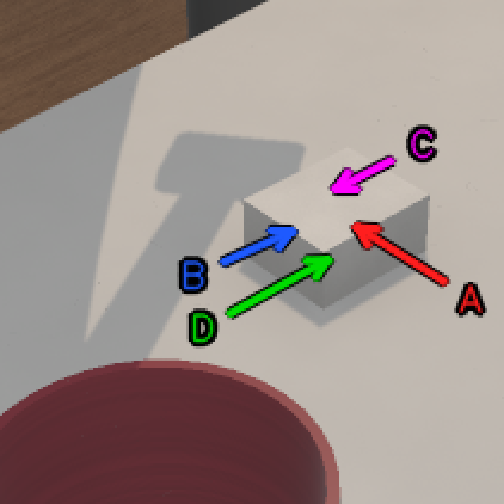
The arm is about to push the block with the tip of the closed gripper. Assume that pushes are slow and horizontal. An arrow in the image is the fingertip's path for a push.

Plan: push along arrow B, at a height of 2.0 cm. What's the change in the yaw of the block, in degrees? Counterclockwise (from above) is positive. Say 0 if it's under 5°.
0
